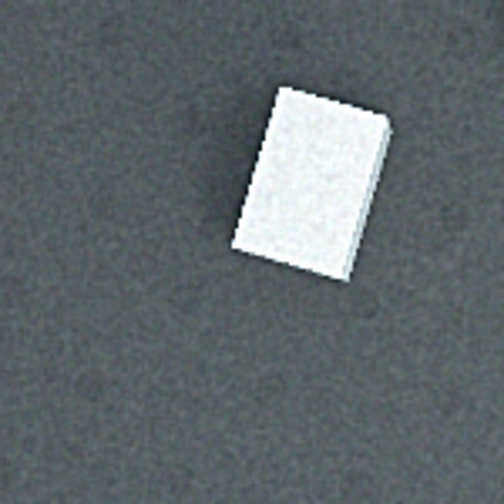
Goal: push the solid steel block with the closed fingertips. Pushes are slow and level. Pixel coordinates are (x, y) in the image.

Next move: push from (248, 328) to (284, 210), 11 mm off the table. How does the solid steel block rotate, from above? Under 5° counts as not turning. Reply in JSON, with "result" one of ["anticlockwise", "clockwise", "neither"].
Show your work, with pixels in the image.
In the image, it goes mostly up.
The center of mass is at (315, 186).
The push's line passes left of the center of mass.
Pushing up, left of the center of mass, turns it clockwise.
Answer: {"result": "clockwise"}
